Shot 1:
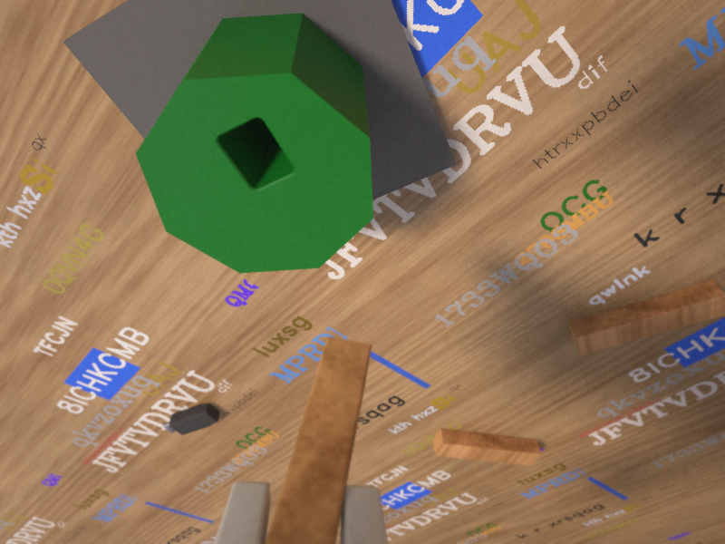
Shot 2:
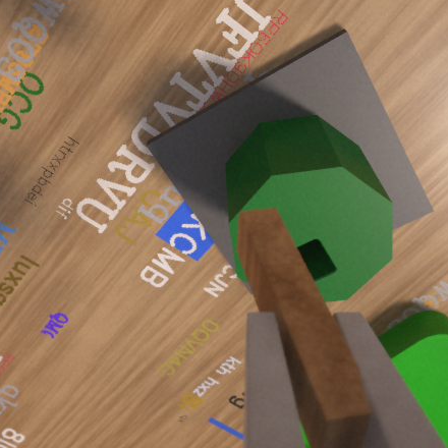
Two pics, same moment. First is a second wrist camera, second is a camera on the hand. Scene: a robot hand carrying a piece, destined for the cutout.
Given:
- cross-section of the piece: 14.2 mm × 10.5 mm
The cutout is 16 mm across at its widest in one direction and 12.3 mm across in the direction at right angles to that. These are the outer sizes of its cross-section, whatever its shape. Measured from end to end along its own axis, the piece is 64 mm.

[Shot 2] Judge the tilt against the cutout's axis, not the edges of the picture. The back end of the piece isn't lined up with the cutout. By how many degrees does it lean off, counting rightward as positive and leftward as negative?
+9.6°

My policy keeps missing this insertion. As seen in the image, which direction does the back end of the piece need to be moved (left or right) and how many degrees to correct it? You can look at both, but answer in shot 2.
Left, 9.6 degrees

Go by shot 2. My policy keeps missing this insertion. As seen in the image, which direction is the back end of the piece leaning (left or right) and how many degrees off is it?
Right, 9.6 degrees

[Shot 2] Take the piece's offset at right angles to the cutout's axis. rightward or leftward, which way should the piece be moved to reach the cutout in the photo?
rightward

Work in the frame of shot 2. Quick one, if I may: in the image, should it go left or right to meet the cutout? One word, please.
right

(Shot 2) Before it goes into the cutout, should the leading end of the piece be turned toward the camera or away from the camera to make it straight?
away

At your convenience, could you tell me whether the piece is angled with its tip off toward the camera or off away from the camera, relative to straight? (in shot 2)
Toward

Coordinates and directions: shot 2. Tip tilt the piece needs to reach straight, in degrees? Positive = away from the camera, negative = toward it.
+7.0°

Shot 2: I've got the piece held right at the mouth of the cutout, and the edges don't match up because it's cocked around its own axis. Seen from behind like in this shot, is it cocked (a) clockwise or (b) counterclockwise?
a

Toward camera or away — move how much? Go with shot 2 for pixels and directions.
39.0 mm away from the camera.

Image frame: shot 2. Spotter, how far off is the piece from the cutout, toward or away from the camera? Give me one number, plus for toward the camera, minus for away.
+39.0 mm

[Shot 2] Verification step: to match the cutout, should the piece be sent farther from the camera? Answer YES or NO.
YES
